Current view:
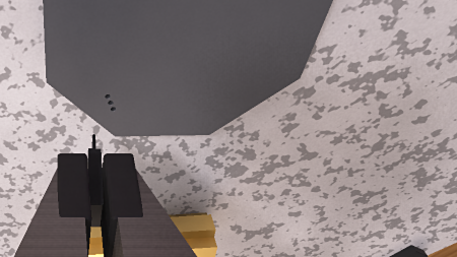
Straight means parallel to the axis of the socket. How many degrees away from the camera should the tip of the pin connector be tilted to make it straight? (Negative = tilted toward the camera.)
-3°
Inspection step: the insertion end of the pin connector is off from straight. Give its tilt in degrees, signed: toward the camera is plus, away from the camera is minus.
-3°
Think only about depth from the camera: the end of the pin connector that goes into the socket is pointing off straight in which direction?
Away from the camera
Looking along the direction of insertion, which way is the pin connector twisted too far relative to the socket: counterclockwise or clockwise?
clockwise
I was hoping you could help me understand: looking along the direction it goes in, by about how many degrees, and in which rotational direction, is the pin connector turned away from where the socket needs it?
24° clockwise
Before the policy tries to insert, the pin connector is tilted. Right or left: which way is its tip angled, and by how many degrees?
Right, 2 degrees
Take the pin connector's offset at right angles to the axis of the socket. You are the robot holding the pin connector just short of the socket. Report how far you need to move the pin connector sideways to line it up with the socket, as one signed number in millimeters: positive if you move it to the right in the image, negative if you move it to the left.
+6 mm
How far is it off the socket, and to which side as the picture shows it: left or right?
6 mm to the left
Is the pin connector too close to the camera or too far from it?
Too far
